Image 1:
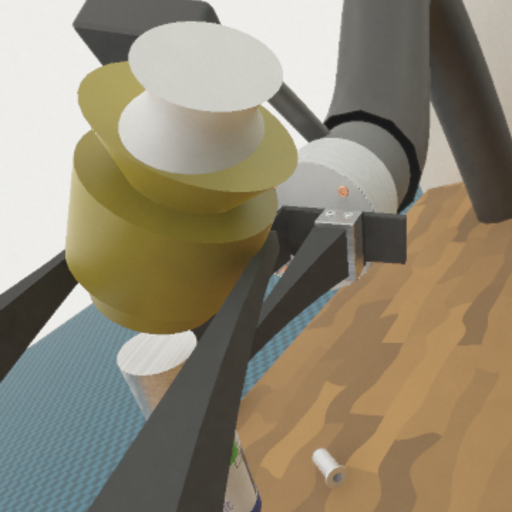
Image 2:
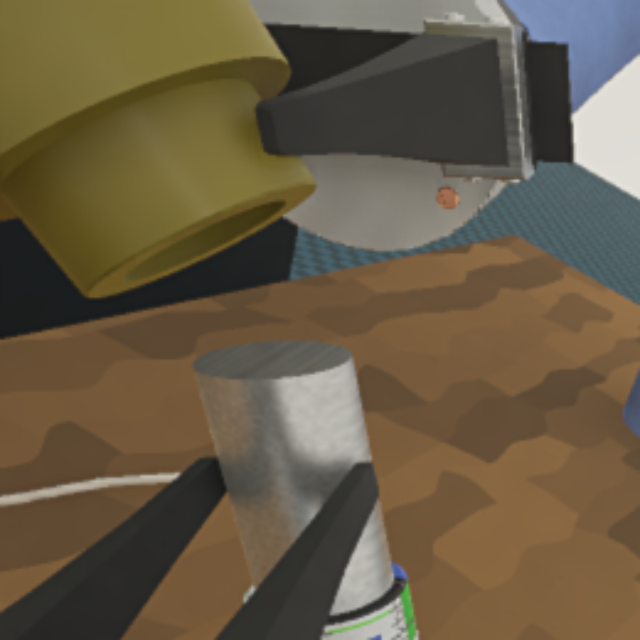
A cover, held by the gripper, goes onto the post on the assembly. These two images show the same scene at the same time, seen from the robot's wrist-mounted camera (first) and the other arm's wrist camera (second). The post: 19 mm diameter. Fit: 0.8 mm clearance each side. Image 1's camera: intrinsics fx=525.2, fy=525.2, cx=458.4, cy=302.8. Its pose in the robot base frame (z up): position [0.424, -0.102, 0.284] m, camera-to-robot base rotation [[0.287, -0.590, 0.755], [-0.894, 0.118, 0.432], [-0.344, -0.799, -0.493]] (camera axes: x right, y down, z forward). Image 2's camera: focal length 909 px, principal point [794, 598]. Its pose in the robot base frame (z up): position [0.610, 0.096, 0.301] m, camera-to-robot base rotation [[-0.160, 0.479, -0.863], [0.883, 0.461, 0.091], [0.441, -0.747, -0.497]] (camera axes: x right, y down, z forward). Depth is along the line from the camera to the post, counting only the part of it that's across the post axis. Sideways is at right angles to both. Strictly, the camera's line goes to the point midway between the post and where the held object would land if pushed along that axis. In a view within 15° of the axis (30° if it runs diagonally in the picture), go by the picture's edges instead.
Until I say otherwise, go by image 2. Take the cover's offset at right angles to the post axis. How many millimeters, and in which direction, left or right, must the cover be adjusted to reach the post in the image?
4.3 mm, right
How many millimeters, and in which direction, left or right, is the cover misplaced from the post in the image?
4.3 mm, left
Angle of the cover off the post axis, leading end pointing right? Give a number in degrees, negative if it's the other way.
24
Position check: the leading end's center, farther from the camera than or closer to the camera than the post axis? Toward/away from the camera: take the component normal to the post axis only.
Closer
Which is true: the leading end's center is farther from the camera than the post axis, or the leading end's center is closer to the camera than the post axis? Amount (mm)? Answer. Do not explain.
4.2 mm closer
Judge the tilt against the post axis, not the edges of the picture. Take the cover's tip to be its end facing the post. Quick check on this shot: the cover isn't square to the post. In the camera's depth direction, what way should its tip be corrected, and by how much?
Away from the camera, 16°
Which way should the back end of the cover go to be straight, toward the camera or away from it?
Toward the camera, by 16°.
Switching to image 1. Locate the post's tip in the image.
[157, 349]
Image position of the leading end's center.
[157, 289]
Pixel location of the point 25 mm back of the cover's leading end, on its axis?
[175, 218]
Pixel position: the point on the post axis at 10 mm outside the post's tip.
[145, 320]
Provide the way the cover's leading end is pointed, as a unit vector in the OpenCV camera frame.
[-0.50, 0.63, 0.59]
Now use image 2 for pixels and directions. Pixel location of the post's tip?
[274, 358]
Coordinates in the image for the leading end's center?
[207, 240]
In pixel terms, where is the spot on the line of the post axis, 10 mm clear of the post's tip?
[256, 281]
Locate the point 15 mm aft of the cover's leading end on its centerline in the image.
[113, 113]
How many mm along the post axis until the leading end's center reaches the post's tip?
15.8 mm
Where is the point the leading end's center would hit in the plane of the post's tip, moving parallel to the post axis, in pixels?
[240, 370]
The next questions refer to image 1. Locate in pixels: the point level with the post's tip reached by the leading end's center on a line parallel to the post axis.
[175, 335]
